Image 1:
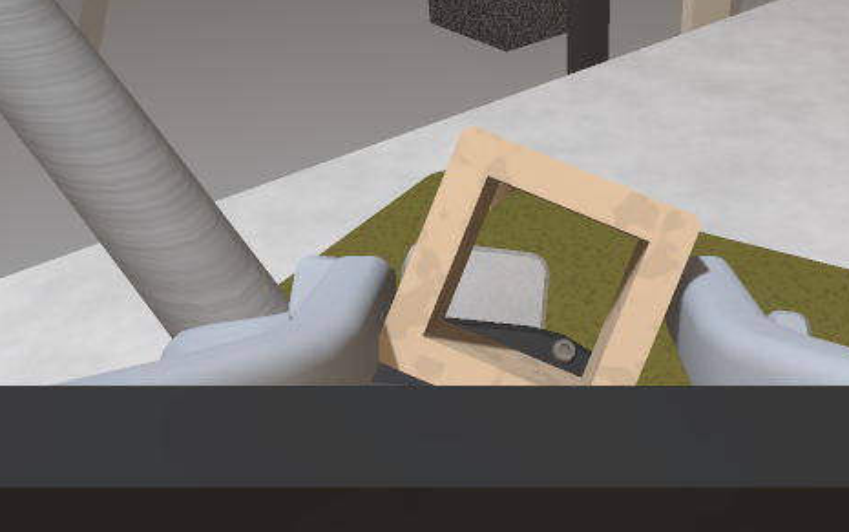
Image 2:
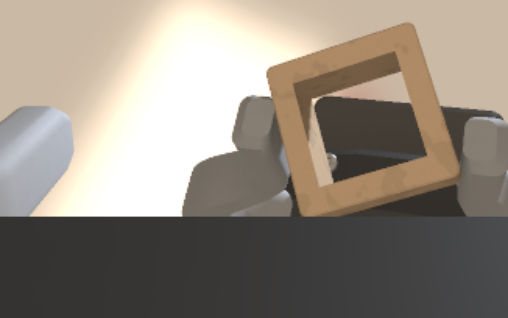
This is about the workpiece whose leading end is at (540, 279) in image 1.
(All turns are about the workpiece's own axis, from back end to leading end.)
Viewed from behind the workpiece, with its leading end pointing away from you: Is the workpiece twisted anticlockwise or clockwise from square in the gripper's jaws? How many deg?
22 degrees clockwise
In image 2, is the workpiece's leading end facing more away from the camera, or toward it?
Toward
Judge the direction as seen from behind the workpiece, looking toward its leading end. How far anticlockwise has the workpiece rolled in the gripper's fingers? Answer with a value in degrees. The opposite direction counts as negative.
-22
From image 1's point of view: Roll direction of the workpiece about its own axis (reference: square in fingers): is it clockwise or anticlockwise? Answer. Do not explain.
Clockwise
